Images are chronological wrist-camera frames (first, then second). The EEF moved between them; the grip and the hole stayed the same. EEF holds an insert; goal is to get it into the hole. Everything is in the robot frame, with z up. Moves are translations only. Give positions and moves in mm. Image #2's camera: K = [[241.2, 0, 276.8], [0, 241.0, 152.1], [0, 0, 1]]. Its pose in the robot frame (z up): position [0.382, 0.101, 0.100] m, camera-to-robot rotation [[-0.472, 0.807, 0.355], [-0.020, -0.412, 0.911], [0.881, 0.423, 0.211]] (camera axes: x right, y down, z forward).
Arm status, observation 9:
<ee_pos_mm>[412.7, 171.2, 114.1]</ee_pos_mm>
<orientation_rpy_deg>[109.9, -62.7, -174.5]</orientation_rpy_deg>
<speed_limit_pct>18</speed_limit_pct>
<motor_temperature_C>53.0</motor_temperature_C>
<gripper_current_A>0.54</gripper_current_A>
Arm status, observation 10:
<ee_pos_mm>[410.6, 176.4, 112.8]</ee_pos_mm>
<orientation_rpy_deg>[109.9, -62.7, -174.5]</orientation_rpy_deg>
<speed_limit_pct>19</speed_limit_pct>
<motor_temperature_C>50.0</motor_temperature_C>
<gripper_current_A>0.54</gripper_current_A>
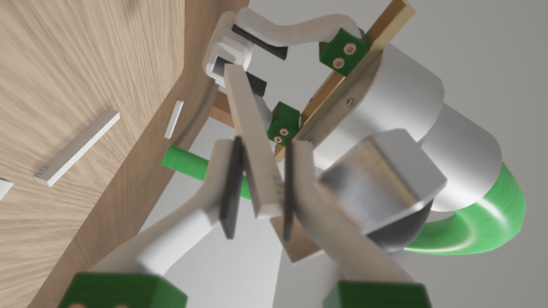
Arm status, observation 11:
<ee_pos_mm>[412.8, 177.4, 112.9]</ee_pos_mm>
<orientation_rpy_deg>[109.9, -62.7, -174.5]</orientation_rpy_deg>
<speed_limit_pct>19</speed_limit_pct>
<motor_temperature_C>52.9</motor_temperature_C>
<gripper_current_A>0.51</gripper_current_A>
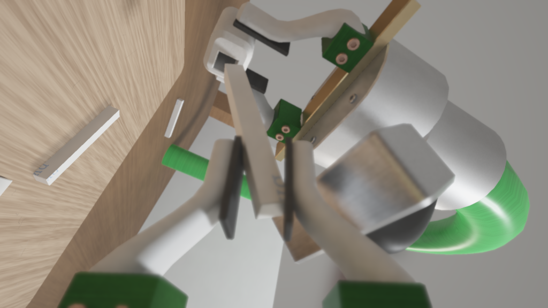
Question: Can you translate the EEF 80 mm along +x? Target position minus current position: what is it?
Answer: [80.0, 0.0, 0.0]
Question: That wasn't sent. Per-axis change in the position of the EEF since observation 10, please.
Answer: [2.2, 1.0, 0.1]
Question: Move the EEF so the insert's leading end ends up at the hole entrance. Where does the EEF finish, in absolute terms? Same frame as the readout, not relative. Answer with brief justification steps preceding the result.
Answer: Now at [412.8, 177.4, 112.9]
Move by [-1.1, 2.2, -5.0]
x: 412.8 - 1.1 = 411.7
y: 177.4 + 2.2 = 179.6
z: 112.9 - 5.0 = 107.9
So: [411.7, 179.6, 107.9]
